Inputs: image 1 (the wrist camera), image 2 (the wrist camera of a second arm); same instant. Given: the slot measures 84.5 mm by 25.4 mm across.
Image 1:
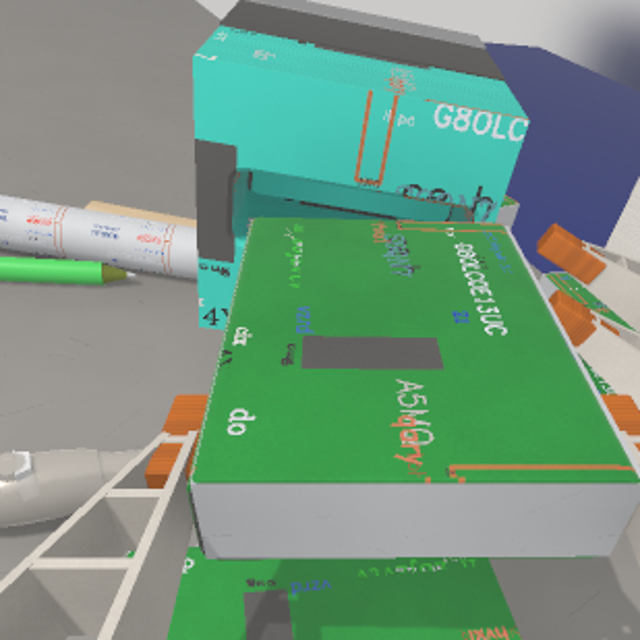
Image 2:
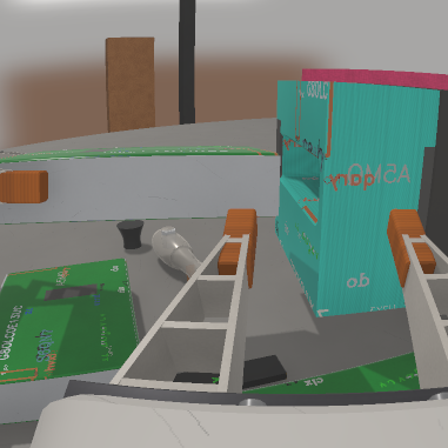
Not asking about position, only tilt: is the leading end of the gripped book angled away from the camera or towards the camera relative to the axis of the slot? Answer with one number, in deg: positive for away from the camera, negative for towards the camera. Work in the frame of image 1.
1.8
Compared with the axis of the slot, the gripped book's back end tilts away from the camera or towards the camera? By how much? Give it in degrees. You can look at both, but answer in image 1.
1.8 degrees towards
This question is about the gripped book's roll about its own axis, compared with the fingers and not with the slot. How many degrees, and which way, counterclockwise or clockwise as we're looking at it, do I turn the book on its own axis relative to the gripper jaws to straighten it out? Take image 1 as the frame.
2.4 degrees counterclockwise
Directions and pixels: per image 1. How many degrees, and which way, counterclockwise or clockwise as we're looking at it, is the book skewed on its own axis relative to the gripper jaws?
2.4 degrees clockwise
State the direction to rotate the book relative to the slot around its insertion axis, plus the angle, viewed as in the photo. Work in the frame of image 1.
clockwise, 7.0°
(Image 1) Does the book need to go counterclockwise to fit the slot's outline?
No
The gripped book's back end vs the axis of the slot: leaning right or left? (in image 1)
right
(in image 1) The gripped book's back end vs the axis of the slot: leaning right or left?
right
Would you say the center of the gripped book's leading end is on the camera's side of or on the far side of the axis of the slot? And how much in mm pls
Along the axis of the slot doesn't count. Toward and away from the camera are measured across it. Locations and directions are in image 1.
1.1 mm to the far side
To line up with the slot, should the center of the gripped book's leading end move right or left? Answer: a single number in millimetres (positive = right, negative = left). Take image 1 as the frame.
-8.6
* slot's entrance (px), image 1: (352, 227)
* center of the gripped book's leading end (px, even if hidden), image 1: (377, 254)
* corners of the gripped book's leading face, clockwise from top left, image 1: (249, 217), (507, 224), (493, 288), (255, 283)
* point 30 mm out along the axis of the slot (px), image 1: (351, 269)
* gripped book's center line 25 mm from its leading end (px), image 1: (382, 291)
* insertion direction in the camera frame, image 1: [0.01, -0.69, 0.72]
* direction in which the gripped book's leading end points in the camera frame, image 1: [-0.04, -0.67, 0.74]
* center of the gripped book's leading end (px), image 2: (259, 174)
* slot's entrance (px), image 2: (295, 170)
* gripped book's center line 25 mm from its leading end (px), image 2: (204, 175)
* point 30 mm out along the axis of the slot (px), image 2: (233, 172)
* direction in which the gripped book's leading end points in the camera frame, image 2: [0.97, -0.03, 0.25]
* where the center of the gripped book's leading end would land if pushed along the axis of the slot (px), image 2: (299, 174)
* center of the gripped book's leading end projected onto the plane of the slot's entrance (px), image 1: (376, 229)
